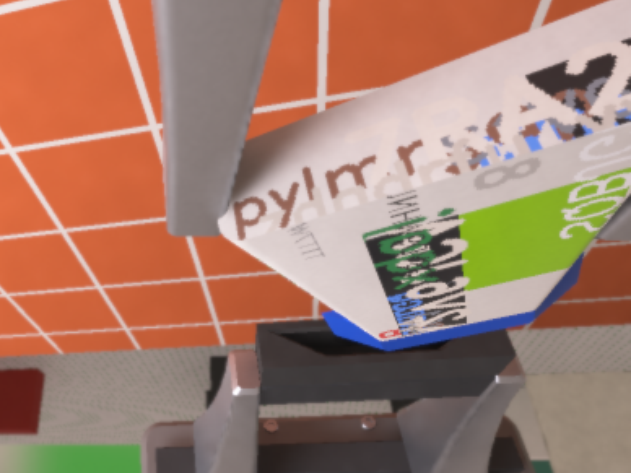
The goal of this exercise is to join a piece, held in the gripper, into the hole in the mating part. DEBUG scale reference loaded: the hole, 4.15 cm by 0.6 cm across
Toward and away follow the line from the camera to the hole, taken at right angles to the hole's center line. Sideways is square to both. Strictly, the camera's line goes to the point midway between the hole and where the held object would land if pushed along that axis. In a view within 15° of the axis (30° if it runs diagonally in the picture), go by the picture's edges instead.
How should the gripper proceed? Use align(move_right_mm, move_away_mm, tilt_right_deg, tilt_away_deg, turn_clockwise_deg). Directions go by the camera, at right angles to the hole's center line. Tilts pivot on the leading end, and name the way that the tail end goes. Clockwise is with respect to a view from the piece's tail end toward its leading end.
align(-9.9, 5.7, 14, 16, 1)

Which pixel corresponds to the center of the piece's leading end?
[451, 326]

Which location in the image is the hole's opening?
[378, 338]

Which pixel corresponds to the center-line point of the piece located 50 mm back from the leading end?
[419, 158]

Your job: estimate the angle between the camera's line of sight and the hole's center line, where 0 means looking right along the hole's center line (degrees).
30 degrees

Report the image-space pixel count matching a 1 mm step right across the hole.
5.1

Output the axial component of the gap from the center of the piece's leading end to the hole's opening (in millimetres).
24 mm

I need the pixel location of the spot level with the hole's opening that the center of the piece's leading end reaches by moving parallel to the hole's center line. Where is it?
[415, 382]

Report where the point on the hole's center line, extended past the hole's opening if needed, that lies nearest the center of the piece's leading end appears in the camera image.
[404, 277]
